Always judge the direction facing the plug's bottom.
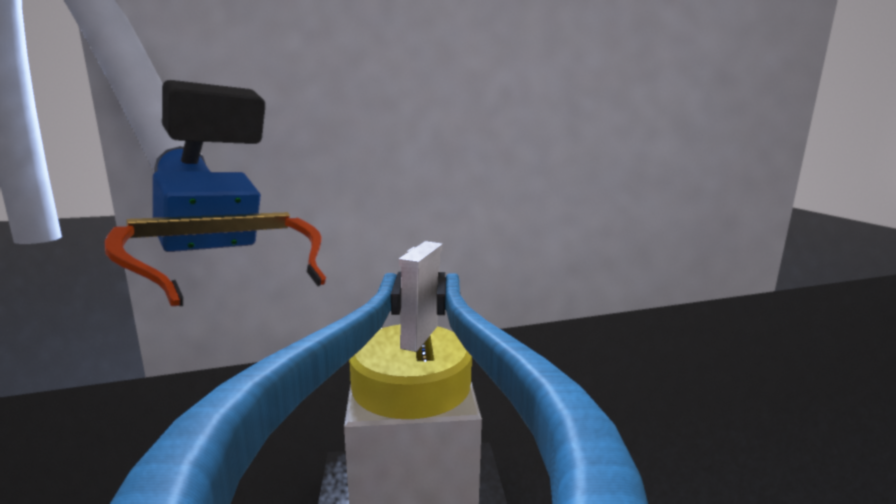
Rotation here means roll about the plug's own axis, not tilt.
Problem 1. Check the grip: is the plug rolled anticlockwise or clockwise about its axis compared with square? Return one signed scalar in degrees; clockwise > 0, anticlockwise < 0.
-18
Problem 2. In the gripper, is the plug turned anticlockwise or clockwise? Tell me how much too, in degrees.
18 degrees anticlockwise
